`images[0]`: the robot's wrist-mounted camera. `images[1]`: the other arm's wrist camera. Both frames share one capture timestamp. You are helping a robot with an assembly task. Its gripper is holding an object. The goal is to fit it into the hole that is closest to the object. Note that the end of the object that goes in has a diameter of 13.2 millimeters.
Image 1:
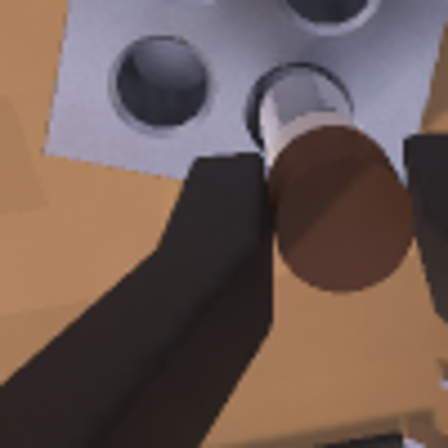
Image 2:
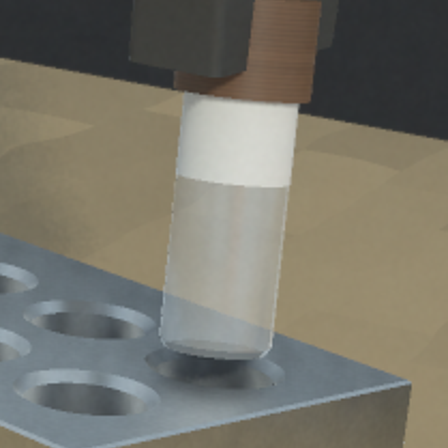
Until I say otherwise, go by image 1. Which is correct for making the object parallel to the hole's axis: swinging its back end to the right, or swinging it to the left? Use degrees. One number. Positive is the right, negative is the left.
-5.4
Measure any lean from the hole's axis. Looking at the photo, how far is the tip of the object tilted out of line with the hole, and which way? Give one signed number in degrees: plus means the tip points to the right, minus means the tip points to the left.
-5.4°
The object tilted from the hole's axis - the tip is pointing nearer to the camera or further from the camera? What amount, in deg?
3.5 degrees further
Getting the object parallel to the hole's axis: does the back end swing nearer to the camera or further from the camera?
Further
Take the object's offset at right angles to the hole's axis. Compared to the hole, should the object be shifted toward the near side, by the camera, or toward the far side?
Toward the far side, 0.7 mm.
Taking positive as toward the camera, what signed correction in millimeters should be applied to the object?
-0.7 mm
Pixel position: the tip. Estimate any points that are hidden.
(303, 114)
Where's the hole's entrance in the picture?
(298, 114)
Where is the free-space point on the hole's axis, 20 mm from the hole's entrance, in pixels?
(301, 169)
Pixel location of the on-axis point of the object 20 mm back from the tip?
(320, 160)
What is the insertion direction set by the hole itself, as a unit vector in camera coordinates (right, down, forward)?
[0.01, -0.22, 0.98]
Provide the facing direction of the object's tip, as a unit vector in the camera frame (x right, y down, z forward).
[-0.08, -0.15, 0.99]
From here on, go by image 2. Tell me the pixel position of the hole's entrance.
(215, 367)
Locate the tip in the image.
(214, 349)
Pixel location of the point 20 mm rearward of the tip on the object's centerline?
(232, 179)
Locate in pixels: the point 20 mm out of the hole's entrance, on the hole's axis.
(235, 200)
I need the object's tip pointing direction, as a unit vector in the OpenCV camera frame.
[-0.10, 0.98, 0.18]
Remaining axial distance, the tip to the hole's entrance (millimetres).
1.8 mm
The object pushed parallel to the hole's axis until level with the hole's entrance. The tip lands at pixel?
(212, 364)
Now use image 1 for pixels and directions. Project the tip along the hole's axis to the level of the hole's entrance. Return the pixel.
(302, 109)
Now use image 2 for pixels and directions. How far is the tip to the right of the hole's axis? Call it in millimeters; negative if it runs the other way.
-0.3
